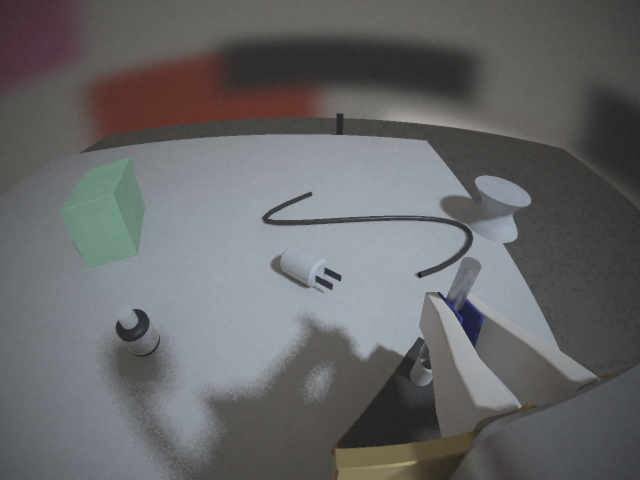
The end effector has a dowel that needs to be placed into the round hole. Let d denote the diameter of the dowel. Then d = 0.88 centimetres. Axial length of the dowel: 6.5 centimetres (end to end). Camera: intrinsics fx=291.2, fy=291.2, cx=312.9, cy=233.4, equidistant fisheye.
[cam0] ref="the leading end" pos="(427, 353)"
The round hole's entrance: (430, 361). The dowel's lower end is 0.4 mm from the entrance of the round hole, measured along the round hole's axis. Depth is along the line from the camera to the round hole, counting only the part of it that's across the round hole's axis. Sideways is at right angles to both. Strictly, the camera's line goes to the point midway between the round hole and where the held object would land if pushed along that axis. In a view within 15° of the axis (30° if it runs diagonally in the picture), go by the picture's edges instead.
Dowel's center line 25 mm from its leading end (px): (442, 325)
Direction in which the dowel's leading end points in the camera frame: [-0.03, 0.83, 0.56]
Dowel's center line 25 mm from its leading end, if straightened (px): (441, 327)
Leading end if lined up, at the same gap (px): (430, 360)
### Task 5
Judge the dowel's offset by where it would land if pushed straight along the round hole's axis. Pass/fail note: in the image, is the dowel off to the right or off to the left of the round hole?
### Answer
Off to the left
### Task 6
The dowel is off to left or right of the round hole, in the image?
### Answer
Left
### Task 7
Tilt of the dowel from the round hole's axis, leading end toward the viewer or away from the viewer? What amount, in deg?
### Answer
3° toward
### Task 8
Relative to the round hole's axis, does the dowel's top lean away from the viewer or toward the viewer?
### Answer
Away
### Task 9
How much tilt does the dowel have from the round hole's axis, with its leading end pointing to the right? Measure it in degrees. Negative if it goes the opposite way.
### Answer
0
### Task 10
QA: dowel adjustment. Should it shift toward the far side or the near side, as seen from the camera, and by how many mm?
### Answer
Near side, 3.2 mm
